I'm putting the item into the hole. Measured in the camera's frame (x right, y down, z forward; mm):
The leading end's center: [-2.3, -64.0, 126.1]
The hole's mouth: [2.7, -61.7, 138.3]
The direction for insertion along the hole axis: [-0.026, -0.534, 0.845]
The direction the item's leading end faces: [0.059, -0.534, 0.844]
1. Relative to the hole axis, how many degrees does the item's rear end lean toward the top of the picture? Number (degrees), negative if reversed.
0
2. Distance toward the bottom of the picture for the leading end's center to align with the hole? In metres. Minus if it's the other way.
0.0085
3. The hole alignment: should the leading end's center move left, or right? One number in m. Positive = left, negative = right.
-0.0053
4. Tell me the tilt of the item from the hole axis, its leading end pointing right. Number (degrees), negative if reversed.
5
